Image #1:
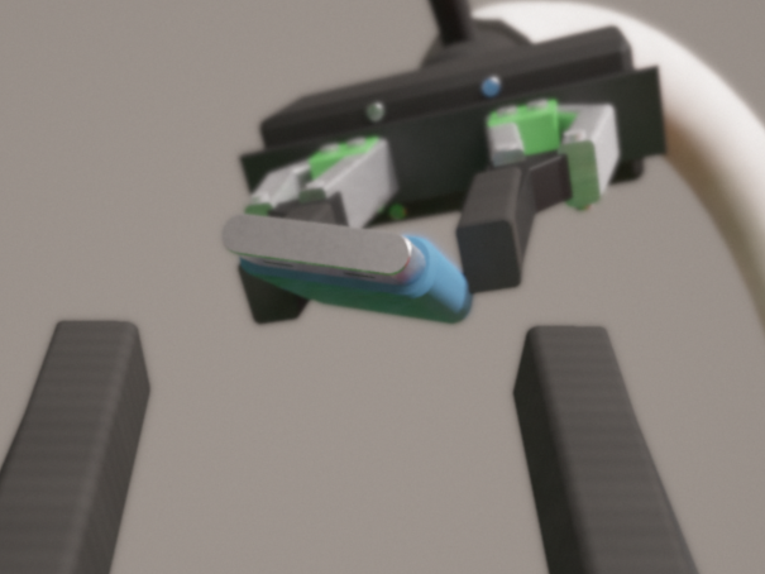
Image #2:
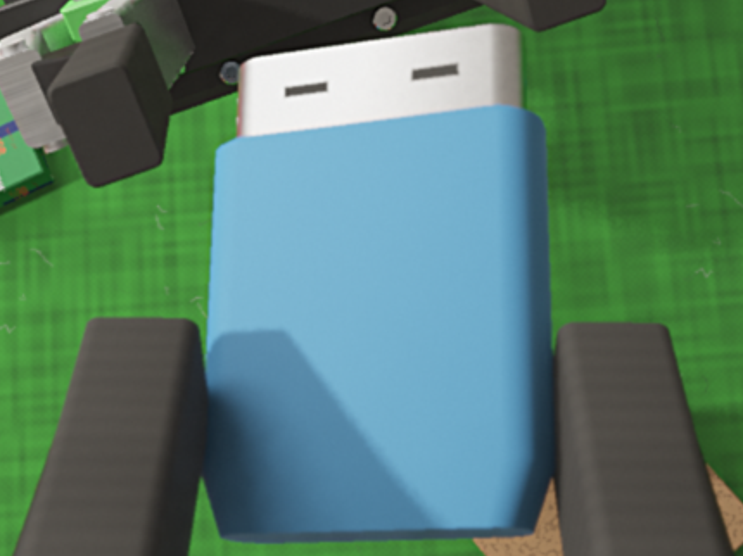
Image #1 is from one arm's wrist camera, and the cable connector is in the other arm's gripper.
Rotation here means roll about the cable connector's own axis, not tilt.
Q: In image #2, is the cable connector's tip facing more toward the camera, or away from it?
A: away

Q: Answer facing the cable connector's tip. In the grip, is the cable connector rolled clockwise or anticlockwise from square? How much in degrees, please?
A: clockwise, 16°

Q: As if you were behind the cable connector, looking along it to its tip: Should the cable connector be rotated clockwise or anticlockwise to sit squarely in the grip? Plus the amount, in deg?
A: clockwise, 16°

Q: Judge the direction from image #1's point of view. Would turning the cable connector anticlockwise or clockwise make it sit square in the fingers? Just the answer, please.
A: anticlockwise
